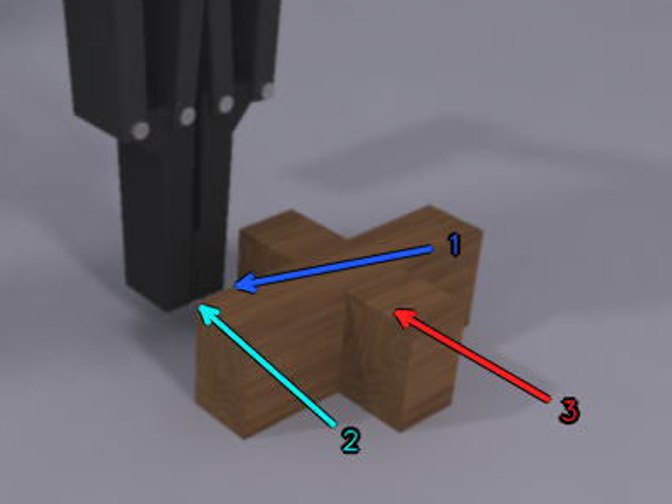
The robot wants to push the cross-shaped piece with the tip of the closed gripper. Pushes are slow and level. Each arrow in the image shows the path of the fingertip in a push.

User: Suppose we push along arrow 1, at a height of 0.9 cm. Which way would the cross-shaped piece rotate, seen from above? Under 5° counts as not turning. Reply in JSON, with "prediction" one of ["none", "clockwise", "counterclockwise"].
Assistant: {"prediction": "counterclockwise"}

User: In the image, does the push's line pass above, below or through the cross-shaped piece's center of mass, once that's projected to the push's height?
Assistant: Above it

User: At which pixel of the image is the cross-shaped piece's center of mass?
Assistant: (342, 315)

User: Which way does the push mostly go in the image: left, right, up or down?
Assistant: left

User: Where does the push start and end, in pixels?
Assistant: From (429, 248) to (238, 285)
